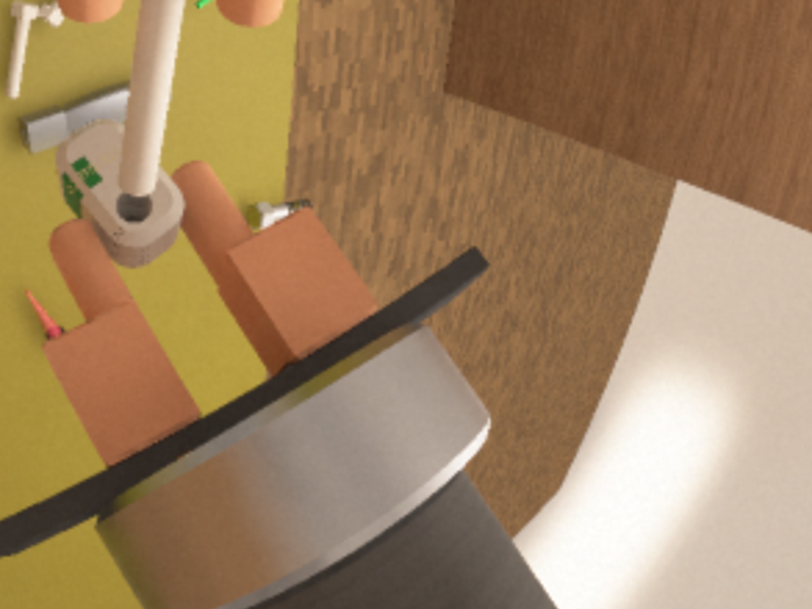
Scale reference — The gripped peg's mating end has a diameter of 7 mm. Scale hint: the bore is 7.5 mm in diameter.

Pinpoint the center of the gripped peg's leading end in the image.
[136, 185]
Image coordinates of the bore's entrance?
[134, 205]
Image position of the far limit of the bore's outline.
[135, 188]
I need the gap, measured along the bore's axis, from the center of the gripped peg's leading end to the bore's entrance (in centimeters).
1.3 cm
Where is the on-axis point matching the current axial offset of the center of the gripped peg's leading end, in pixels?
[136, 181]
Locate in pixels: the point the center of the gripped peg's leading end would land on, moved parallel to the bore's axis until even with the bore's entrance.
[134, 210]
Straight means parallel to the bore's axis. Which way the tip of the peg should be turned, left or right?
It should be turned to the right.
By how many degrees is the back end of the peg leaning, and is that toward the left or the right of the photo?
3°, toward the right.
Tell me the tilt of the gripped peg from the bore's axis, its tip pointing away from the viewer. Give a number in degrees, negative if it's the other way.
-29
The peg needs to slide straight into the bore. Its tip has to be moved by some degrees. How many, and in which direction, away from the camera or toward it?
29 degrees, away from the camera.
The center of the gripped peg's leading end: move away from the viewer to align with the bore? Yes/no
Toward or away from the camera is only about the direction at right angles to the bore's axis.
Yes
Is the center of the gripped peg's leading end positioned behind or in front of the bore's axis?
In front
